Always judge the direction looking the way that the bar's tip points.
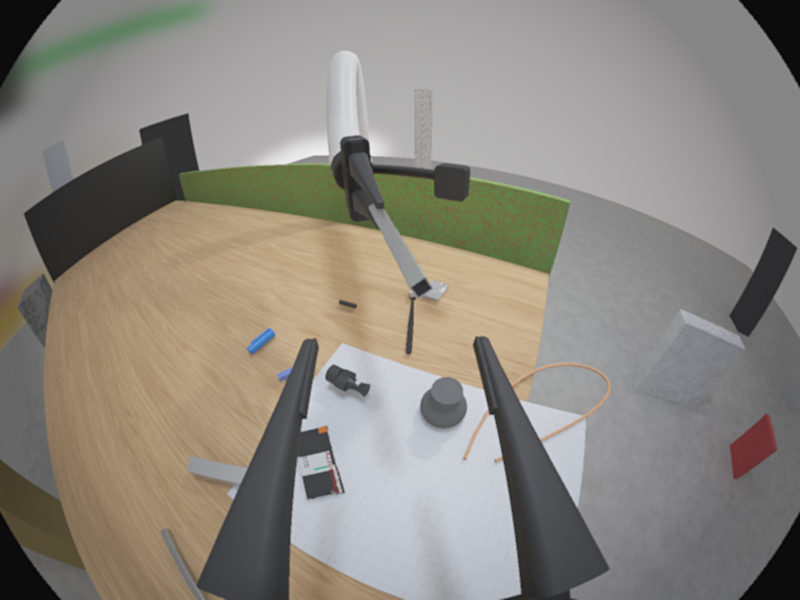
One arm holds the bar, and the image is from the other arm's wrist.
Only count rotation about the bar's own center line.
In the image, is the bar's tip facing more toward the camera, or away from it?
Toward
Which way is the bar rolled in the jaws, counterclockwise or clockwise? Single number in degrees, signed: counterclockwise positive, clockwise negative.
-30
